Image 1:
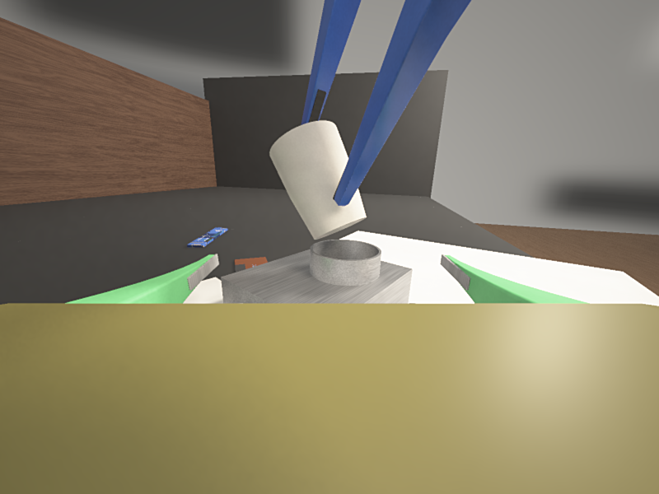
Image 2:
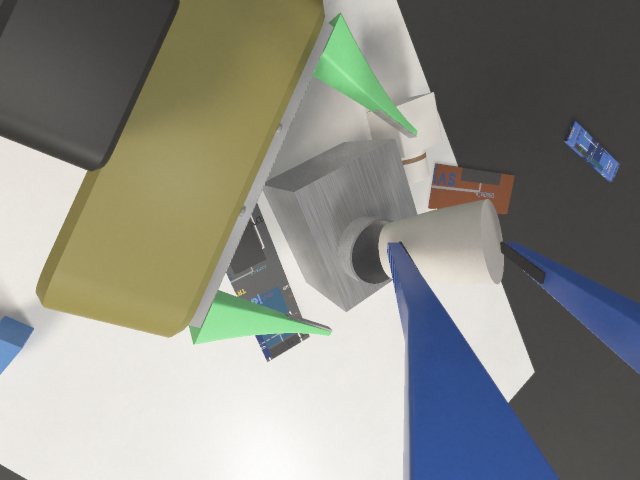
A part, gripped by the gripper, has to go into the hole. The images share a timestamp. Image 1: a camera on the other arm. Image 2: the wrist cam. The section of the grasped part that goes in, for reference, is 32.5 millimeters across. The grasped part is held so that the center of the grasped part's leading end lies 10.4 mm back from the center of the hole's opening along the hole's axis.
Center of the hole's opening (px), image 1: (345, 248)
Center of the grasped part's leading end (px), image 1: (340, 228)
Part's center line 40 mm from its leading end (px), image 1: (307, 152)
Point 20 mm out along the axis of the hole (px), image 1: (347, 208)
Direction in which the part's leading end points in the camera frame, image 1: [0.39, 0.92, -0.01]
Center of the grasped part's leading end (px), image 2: (392, 251)
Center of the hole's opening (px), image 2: (379, 252)
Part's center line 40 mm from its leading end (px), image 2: (481, 242)
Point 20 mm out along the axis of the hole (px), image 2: (405, 263)
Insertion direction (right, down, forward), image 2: [-0.45, -0.20, 0.87]
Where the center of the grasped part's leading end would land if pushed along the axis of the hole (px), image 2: (379, 246)
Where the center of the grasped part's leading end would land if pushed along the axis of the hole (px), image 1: (339, 249)
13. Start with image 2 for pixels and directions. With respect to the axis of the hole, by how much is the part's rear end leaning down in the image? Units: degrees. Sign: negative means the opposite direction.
-24
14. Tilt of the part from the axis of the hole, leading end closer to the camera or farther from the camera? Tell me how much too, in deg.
Closer, 19°
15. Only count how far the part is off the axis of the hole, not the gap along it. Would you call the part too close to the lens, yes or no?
Yes
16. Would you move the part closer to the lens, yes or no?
No
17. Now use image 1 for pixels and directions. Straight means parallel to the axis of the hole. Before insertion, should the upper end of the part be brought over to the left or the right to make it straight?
right
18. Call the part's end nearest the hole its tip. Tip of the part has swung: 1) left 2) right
2
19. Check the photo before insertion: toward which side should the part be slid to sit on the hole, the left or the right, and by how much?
The right, 3.0 mm
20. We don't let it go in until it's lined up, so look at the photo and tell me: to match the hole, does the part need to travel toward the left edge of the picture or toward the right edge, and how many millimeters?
Toward the right edge, 3.0 mm
